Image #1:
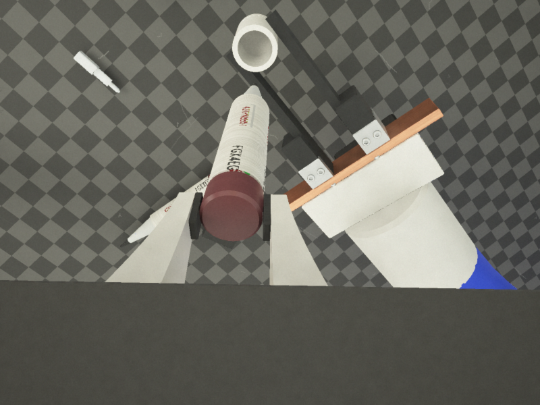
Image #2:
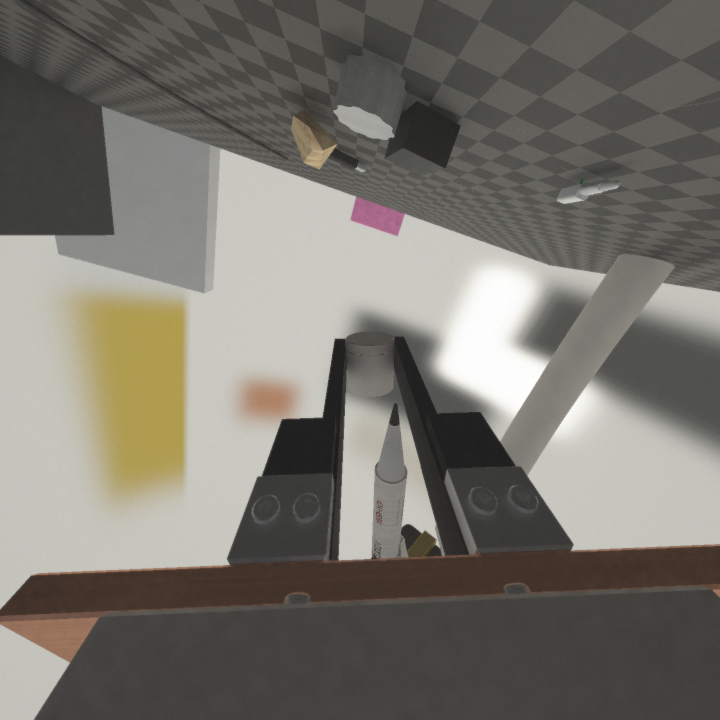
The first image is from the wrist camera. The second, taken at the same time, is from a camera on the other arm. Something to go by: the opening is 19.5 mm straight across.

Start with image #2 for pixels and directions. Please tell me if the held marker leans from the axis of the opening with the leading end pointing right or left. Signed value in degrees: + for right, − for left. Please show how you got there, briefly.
Leading end at (395, 404)
50 mm back along its center line: (390, 476)
If it were straight, that would be at (393, 480)
The difference has a component of 3.2 px left
At about 1.74 px/mm, that's 3.2 / 1.74 = 1.8 mm
Its back end leans asin(1.8 / 50) = 2° that way, so its leading end points right
Answer: +2
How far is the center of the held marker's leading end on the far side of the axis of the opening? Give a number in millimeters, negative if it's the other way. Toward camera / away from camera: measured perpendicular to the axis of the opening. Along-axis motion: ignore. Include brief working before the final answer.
Image #2: leading end at (395, 404), opening at (370, 385)
Image #1: leading end at (255, 84), opening at (254, 49)
Let g be the gap along the axis, d the offset away from image #2's camera, and s the offset to the right in image #2
s ≈ 13.3 mm
In image #2 it looks 9.6 mm out along the axis: 0.89 g - 0.45 d + 0.02 s = 9.6
In image #1 it looks 3.4 mm across the axis (right is positive): -0.84 d - 0.53 s = 3.4
Solving: g = 4.2 mm, d = -12.4 mm
Answer: -12.4
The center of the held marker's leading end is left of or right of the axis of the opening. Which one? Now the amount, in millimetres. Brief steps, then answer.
Leading end at (395, 404), opening at (370, 385)
Gap along the axis ≈ 4.1 mm
Pushed straight in, it lands at (395, 397)
Its miss has a component of 25.4 px right
Scale that way ≈ 1.91 px/mm
Offset = 25.4 / 1.91 = 13.3 mm
Answer: Right, 13.3 mm
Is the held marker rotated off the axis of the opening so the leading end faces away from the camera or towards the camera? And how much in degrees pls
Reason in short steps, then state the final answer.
Leading end at (395, 404)
50 mm back along its center line: (390, 476)
If it were straight, that would be at (393, 480)
The difference has a component of 3.0 px away from the camera
At about 1.37 px/mm, that's 3.0 / 1.37 = 2.2 mm
Its back end leans asin(2.2 / 50) = 3° that way, so its leading end points towards the camera
Answer: Towards, 3°
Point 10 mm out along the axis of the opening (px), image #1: (254, 54)
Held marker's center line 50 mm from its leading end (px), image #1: (249, 117)
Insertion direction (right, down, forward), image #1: [0.01, -0.62, 0.79]
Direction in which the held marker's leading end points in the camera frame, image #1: [0.02, -0.57, 0.82]
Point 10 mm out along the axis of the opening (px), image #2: (370, 401)
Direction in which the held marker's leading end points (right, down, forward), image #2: [0.01, -0.92, -0.40]
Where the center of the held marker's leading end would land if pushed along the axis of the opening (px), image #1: (255, 81)
